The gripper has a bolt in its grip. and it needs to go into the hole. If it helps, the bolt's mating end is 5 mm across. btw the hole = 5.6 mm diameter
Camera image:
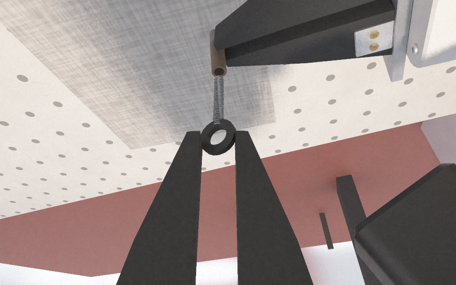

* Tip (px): (219, 78)
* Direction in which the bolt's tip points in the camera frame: [0.00, -0.85, 0.53]
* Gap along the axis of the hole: 10.1 mm
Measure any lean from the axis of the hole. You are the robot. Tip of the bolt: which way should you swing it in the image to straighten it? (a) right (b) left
b
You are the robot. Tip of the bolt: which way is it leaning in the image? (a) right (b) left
a
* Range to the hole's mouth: 14.8 cm
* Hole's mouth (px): (219, 71)
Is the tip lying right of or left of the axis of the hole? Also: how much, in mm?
Left, 0.2 mm
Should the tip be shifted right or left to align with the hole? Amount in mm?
Right, 0.2 mm
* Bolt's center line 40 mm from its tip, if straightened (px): (224, 147)
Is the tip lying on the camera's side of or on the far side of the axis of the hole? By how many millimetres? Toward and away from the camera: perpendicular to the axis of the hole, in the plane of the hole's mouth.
Camera's side, 4.9 mm
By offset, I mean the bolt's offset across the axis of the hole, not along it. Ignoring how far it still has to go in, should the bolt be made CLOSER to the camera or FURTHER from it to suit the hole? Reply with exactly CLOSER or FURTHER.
FURTHER
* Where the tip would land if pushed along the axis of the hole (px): (218, 64)
